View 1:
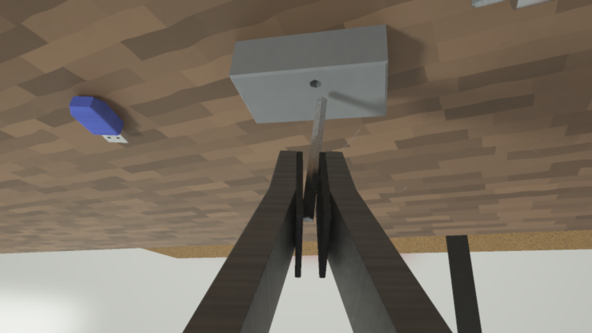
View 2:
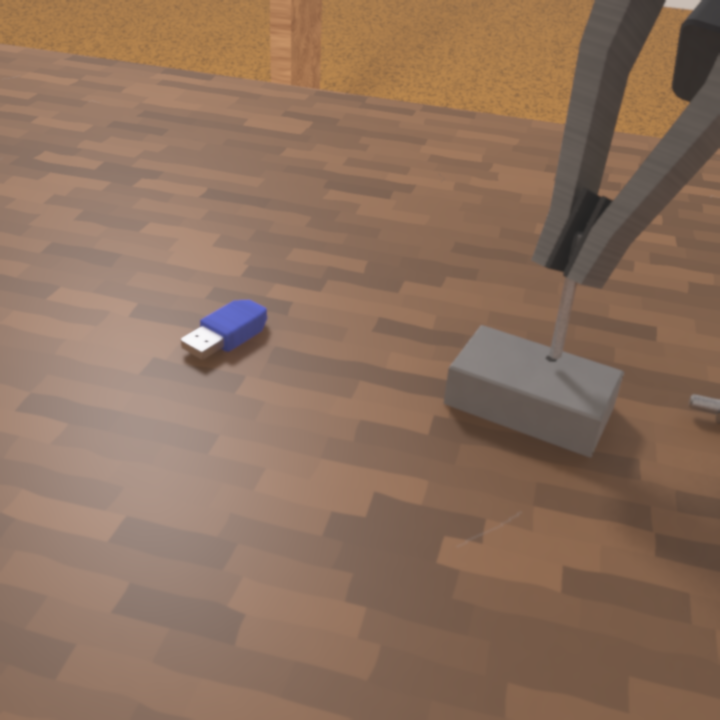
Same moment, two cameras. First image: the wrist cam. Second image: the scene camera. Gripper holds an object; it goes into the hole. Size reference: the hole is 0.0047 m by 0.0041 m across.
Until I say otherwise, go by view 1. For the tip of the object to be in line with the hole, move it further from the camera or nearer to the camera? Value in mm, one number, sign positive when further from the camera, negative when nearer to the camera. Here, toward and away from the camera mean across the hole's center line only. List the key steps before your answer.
View 1: tip at (321, 100), hole at (315, 83)
View 2: tip at (555, 356), hole at (551, 358)
Let g be the gap along the axis, d the offset away from view 1's camera, and s the offset to the right in view 1
s ≈ 2.7 mm
In view 1 it looks 5.7 mm out along the axis: 0.78 g + 0.63 d - 0.01 s = 5.7
In view 2 it looks 1.0 mm out along the axis: 0.82 g - 0.54 d - 0.21 s = 1.0
Solving: g = 4.4 mm, d = 3.7 mm
=> -3.7
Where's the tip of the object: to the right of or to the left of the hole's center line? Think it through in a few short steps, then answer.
Tip at (321, 100), hole at (315, 83)
Gap along the axis ≈ 4.4 mm
Pushed straight in, it lands at (322, 90)
Its miss has a component of 7.2 px to the right
Scale that way ≈ 2.71 px/mm
Offset = 7.2 / 2.71 = 2.7 mm
=> Right
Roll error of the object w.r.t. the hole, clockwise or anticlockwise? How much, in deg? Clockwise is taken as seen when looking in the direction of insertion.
Unclear from this view: somewhere between 18° clockwise and 12° anticlockwise. I'd look again from closer, or from another side.
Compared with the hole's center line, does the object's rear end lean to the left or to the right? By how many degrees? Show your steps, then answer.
Tip at (321, 100)
30 mm back along its center line: (313, 169)
If it were straight, that would be at (318, 174)
The difference has a component of 5.5 px to the left
At about 3.07 px/mm, that's 5.5 / 3.07 = 1.8 mm
Its rear end leans asin(1.8 / 30) = 3° that way, so its tip points to the right
=> 3° left
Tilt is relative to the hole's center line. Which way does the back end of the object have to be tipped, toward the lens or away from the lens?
Away from the lens
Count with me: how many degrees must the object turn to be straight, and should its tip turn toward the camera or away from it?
6 degrees, toward the camera.
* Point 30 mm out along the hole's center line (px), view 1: (311, 157)
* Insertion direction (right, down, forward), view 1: [0.07, -0.90, 0.44]
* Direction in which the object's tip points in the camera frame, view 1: [0.13, -0.84, 0.53]
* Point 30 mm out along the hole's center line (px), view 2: (567, 290)
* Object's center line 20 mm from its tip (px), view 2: (565, 307)
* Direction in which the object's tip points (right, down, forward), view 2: [-0.07, 0.87, 0.49]
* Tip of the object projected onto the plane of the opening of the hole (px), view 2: (552, 366)
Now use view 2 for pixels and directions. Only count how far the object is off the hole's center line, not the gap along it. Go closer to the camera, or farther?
Farther.
